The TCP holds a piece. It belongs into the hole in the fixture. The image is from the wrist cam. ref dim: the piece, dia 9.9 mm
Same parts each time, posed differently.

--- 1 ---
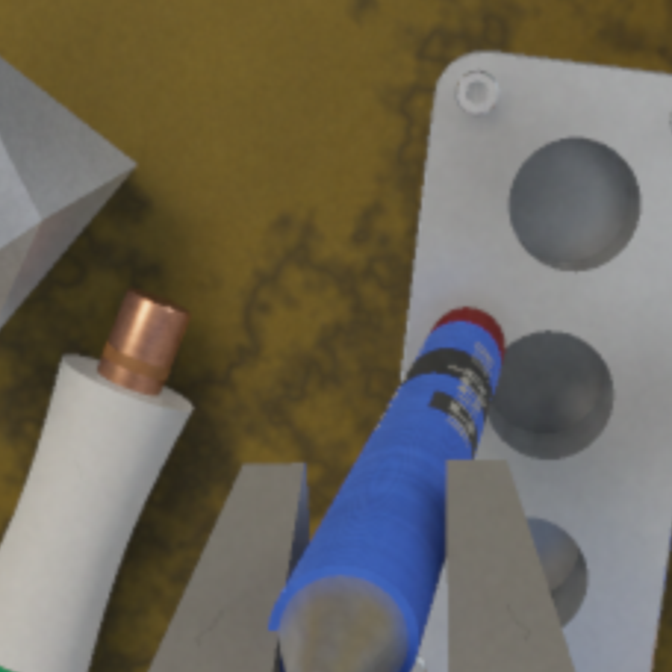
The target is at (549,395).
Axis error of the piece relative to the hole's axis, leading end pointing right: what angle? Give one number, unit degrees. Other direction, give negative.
3
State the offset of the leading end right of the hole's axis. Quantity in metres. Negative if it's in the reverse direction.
-0.0108
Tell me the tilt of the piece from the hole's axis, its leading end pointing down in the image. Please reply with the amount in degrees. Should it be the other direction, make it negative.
-3
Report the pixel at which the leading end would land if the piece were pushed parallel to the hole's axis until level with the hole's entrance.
(468,338)

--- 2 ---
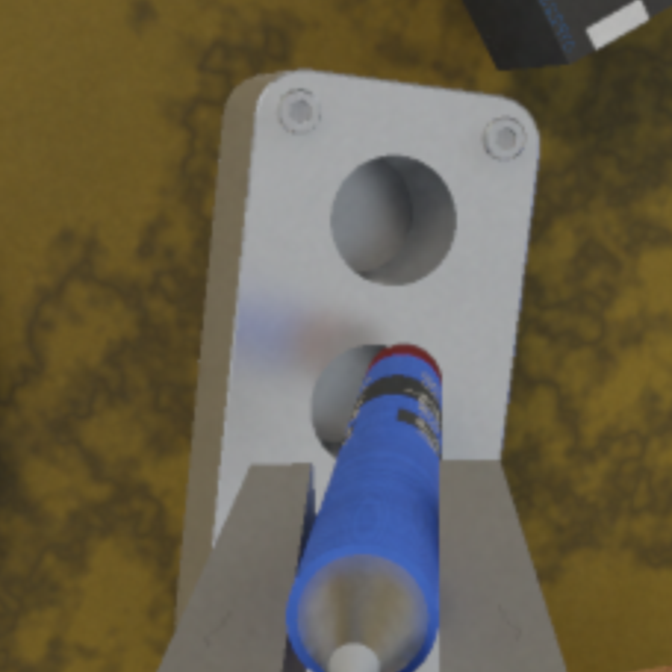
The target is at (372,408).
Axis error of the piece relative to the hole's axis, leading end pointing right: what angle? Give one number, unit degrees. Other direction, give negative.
15
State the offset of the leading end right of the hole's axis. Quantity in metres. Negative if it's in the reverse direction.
0.0012
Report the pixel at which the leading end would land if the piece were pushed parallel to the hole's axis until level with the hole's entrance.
(381,368)

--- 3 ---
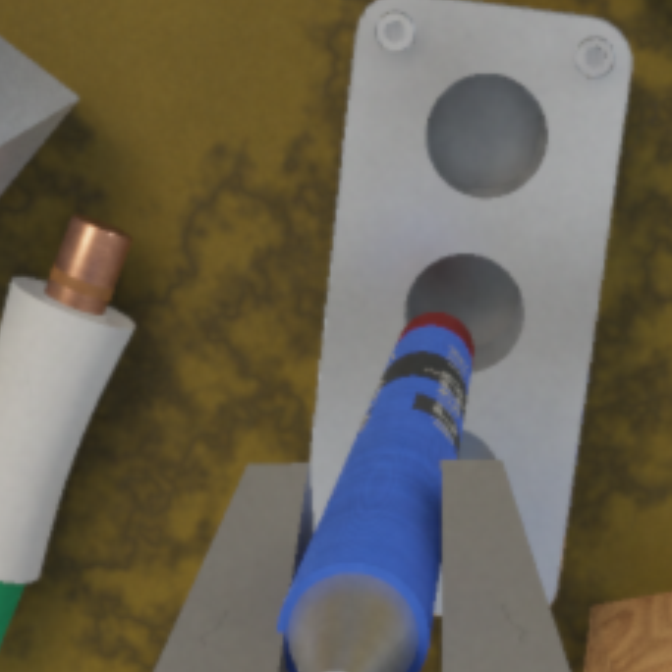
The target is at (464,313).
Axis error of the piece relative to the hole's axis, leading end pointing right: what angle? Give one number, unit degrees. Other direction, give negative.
2
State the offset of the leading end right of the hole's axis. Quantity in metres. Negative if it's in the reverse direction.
-0.0040
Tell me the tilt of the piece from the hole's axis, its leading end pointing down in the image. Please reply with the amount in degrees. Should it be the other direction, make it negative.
-1
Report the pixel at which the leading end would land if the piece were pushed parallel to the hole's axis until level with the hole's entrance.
(436,319)
